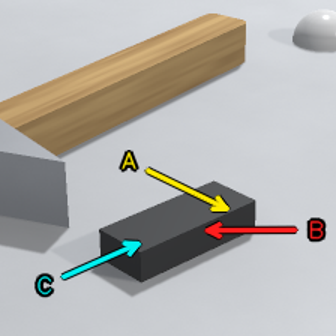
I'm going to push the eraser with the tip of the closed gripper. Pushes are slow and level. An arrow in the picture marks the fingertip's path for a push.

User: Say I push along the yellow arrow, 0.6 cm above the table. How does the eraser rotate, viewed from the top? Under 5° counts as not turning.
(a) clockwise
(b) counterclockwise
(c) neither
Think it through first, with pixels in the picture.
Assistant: The push goes from (148, 170) to (226, 208).
In the picture, it goes mostly right.
The center of mass is at (179, 229).
The push's line passes above the center of mass.
Pushing right, above the center of mass, turns it clockwise.
Answer: a
